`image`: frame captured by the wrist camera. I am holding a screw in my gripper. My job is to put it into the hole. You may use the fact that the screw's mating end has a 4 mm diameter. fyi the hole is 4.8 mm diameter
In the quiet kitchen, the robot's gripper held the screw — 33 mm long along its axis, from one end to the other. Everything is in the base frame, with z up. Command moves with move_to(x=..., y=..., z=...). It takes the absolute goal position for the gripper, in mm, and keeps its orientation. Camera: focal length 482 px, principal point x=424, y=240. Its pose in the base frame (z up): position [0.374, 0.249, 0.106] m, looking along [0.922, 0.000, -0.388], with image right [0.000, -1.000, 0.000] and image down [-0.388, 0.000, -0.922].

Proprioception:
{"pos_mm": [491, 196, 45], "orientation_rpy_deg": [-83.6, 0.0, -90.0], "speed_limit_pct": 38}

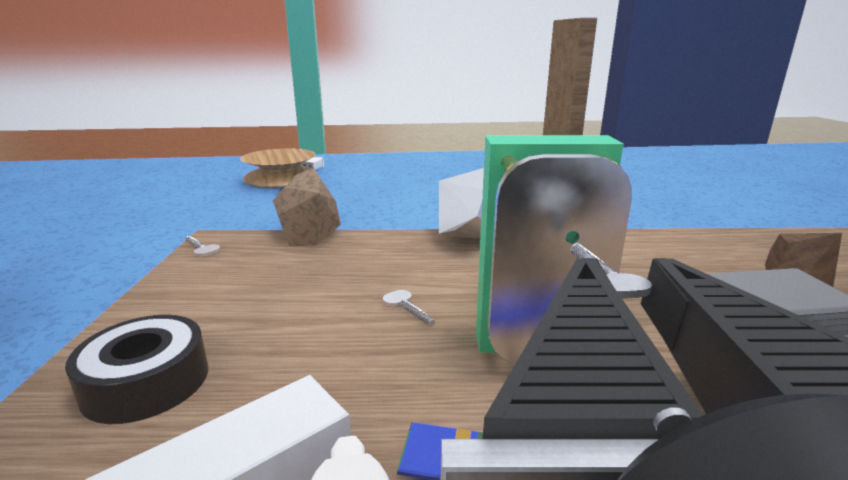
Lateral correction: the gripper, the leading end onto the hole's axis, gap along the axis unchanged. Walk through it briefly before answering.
Now at [491, 196, 45]
Move by [0, -2, 0]
x: 491 + 0 = 491
y: 196 - 2 = 194
z: 45 + 0 = 45
=> move_to(x=491, y=194, z=45)
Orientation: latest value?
[-83.6, 0.0, -90.0]
